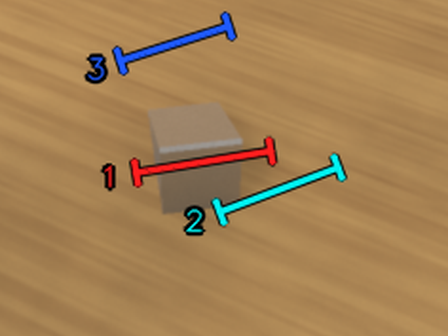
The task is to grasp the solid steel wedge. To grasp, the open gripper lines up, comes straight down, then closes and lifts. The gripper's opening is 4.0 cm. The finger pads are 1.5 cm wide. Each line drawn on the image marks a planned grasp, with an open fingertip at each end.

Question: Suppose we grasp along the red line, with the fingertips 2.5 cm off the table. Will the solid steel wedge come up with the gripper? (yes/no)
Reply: yes
